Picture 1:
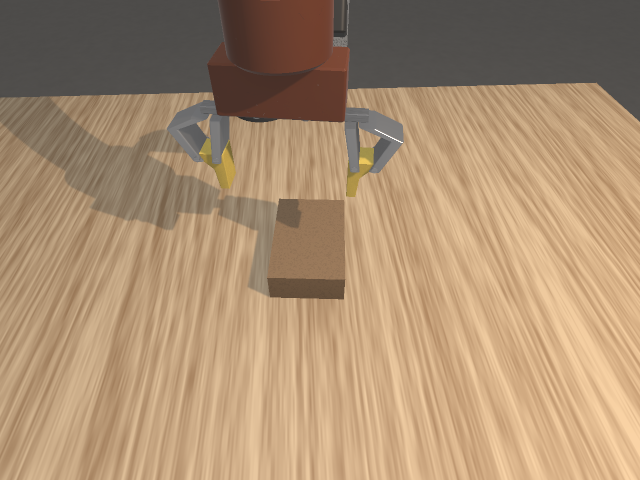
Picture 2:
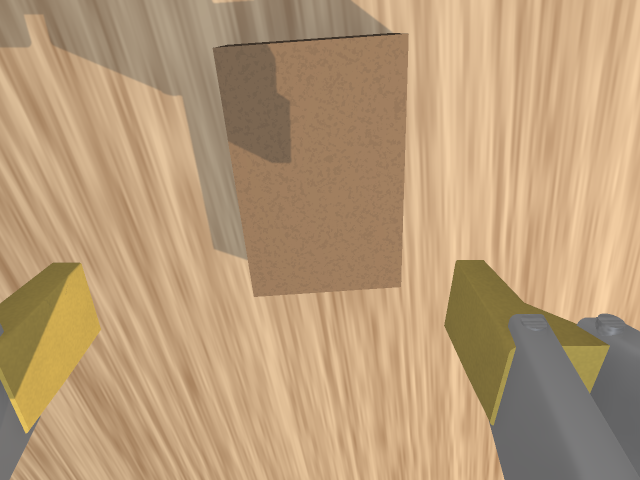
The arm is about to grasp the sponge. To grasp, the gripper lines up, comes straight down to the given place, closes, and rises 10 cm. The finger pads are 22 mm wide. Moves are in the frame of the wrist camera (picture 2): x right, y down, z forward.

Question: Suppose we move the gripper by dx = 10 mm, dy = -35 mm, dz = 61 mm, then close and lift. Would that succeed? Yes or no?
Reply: Yes

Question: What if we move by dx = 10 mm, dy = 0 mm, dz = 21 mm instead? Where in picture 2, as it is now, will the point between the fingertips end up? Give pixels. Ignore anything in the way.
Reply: (311, 287)

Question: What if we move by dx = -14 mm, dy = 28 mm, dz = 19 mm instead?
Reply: (233, 379)

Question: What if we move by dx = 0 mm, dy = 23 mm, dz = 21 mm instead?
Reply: (280, 360)

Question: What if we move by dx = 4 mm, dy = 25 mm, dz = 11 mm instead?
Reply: (290, 377)
